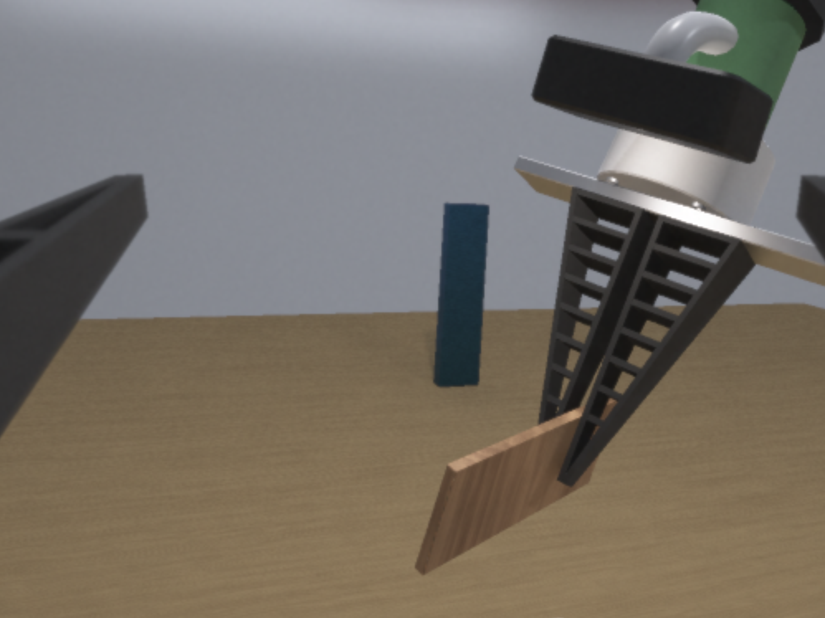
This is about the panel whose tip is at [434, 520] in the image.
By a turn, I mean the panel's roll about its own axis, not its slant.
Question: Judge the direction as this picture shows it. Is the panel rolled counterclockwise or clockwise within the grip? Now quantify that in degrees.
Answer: 7.4° clockwise
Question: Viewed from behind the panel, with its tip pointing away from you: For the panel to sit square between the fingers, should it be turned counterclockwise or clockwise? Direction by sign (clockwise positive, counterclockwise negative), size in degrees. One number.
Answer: 7.4
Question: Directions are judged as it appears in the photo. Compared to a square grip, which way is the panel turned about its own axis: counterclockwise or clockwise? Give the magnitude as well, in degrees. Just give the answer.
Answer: 7.4° clockwise
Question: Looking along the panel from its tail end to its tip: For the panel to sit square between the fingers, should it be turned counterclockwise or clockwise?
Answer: Clockwise
